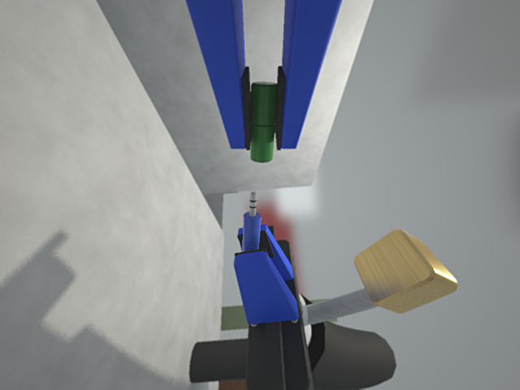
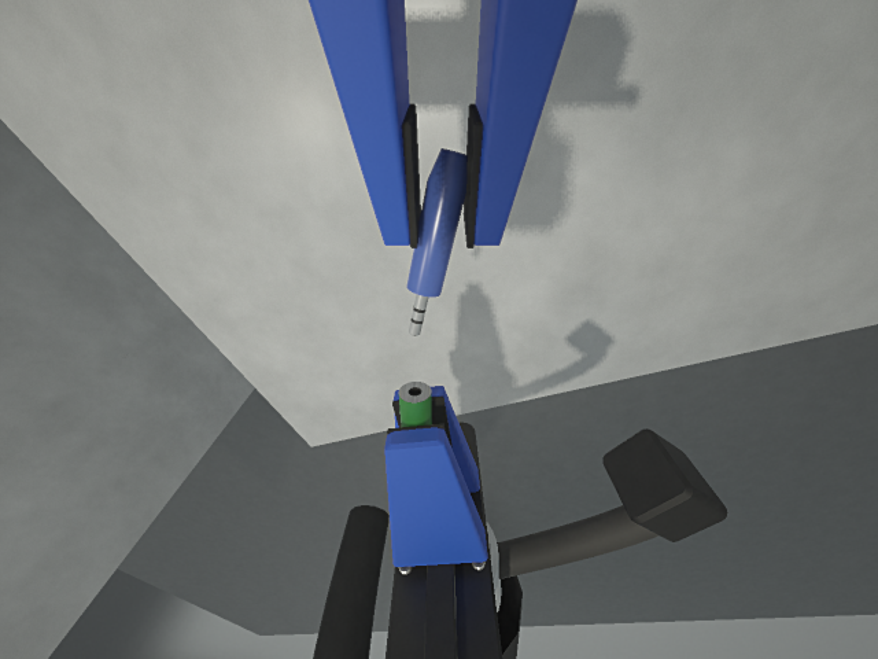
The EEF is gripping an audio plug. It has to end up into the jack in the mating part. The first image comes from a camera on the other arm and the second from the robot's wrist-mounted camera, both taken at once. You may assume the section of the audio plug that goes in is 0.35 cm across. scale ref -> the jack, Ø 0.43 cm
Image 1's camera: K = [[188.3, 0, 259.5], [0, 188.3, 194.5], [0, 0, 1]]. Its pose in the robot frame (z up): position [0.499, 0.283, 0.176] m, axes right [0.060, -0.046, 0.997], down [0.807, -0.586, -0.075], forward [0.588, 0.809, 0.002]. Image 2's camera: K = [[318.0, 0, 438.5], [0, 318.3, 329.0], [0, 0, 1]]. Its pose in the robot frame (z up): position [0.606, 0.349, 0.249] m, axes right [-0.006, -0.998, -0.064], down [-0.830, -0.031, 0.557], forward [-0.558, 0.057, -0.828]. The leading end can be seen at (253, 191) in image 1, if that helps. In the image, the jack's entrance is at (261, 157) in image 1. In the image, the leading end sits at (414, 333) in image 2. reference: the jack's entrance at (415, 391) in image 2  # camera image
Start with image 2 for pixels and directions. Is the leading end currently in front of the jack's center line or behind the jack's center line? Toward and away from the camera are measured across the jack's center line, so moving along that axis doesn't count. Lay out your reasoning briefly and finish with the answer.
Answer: Image 2: leading end at (414, 333), jack at (415, 391)
Image 1: leading end at (253, 191), jack at (261, 157)
Let g be the gap along the axis, d the offset away from image 2's camera, and s the offset to the right in image 2
s ≈ 0.5 mm
In image 2 it looks 16.5 mm out along the axis: 0.77 g + 0.63 d = 16.5
In image 1 it looks -3.3 mm across the axis (right is positive): -1.0 d - 0.08 s = -3.3
Solving: g = 18.8 mm, d = 3.3 mm
So: Behind
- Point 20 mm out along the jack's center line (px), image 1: (259, 193)
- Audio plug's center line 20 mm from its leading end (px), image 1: (251, 225)
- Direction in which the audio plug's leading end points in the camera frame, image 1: [0.06, -0.92, -0.39]
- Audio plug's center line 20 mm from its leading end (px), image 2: (428, 268)
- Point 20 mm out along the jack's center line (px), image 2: (412, 335)
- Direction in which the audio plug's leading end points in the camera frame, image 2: [-0.23, 0.87, 0.45]
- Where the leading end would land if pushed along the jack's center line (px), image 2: (416, 385)
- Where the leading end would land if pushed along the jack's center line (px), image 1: (254, 157)
